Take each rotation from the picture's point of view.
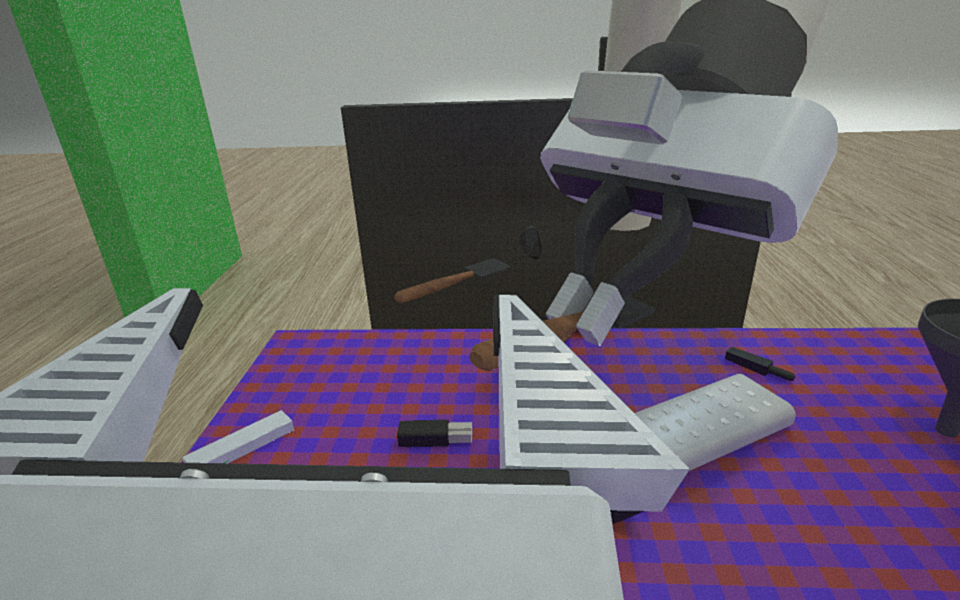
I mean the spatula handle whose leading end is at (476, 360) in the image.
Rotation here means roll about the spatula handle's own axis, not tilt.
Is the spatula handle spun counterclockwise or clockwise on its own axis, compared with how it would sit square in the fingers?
clockwise

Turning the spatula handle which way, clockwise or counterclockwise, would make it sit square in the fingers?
counterclockwise

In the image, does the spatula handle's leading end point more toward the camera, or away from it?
toward
